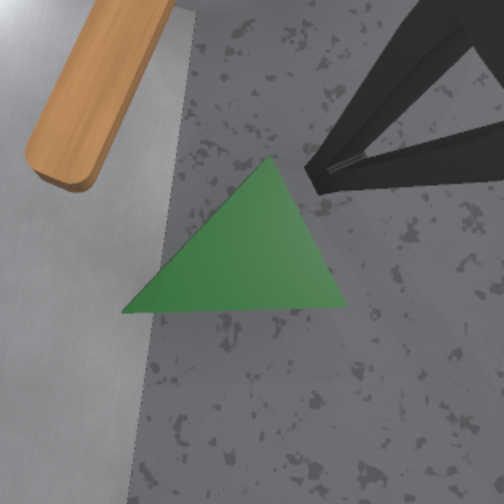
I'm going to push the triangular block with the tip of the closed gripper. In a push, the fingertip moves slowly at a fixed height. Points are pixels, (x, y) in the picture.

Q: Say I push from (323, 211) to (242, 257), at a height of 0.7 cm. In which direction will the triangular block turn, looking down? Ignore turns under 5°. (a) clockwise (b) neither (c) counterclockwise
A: b
